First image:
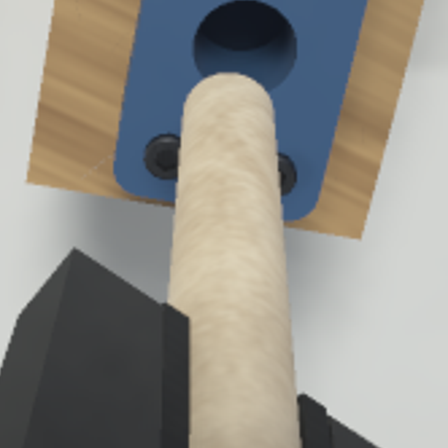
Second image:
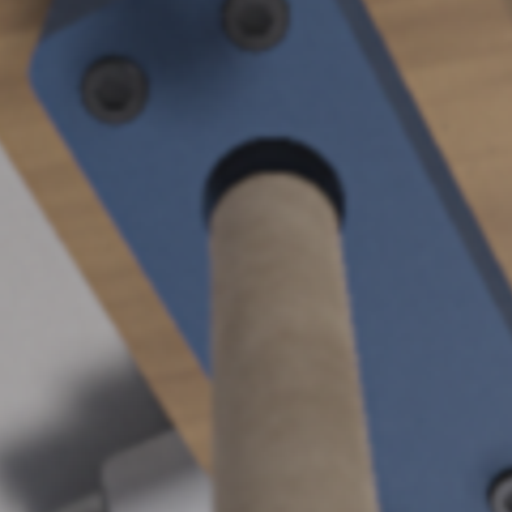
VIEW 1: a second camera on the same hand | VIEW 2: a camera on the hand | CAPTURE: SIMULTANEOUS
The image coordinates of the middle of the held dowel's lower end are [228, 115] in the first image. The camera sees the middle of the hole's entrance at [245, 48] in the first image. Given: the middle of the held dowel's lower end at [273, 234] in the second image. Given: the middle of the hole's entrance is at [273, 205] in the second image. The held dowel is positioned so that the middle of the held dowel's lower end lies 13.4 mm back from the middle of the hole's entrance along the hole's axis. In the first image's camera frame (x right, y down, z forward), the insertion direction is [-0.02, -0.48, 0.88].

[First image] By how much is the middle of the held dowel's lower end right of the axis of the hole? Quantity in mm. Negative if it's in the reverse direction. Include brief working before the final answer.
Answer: Leading end at [228, 115], hole at [245, 48]
Gap along the axis ≈ 13.4 mm
Pushed straight in, it lands at [226, 68]
Its miss has a component of 19.8 px left
Scale that way ≈ 9.57 px/mm
Offset = 19.8 / 9.57 = 2.1 mm
Answer: -2.1
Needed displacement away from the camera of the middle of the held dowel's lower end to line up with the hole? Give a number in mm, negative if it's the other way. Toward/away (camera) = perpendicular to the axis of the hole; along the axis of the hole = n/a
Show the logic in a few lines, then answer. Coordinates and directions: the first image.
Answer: The first image: leading end at [228, 115], hole at [245, 48]
The second image: leading end at [273, 234], hole at [273, 205]
Let g be the gap along the axis, d the offset away from the first image's camera, and s the offset to the right in the first image
s ≈ -2.1 mm
In the first image it looks 6.4 mm out along the axis: 0.33 g + 0.94 d + 0.02 s = 6.4
In the second image it looks 2.0 mm out along the axis: 0.35 g - 0.68 d + 0.65 s = 2.0
Solving: g = 13.6 mm, d = 2.1 mm
Answer: -2.1
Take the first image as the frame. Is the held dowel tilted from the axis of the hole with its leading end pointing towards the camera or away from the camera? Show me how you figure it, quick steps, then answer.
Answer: Leading end at [228, 115]
50 mm back along its center line: [228, 378]
If it were straight, that would be at [240, 399]
The difference has a component of 20.6 px towards the camera
At about 12.67 px/mm, that's 20.6 / 12.67 = 1.6 mm
Its tail end leans asin(1.6 / 50) = 2° that way, so its leading end points away from the camera
Answer: Away
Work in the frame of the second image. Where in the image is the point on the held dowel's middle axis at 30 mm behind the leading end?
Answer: [288, 440]
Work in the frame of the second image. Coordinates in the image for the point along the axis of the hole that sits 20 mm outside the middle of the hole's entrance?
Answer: [271, 312]
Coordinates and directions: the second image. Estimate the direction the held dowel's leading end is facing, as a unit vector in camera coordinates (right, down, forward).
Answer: [-0.05, -0.49, 0.87]
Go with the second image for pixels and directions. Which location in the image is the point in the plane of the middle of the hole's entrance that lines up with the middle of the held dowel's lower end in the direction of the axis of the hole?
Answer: [274, 168]
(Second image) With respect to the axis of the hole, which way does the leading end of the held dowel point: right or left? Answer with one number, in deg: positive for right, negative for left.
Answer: -2
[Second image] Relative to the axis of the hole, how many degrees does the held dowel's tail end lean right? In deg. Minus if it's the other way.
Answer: 2
